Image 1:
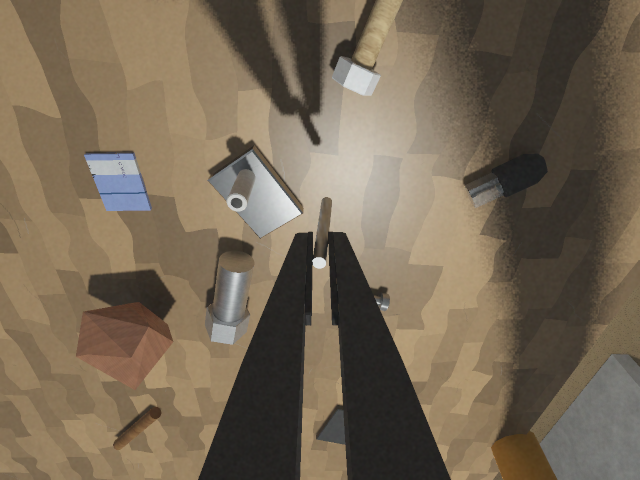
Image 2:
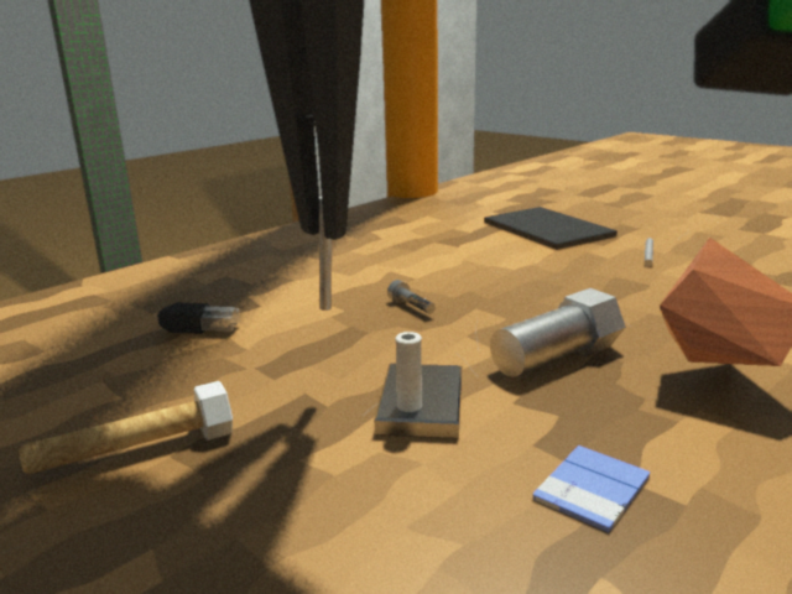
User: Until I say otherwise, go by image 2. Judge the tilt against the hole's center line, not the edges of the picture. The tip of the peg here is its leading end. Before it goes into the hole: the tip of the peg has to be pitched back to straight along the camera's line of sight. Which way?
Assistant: Toward the lens
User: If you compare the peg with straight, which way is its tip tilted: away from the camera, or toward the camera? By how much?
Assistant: Away from the camera, 3 degrees
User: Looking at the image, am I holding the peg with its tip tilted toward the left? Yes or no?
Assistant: Yes
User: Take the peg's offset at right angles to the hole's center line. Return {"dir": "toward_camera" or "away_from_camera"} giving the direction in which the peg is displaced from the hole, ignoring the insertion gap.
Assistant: {"dir": "away_from_camera"}
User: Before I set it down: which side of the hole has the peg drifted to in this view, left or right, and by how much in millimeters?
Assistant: Left, 29 millimeters
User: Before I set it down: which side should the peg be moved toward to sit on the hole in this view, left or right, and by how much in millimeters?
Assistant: Right, 29 millimeters
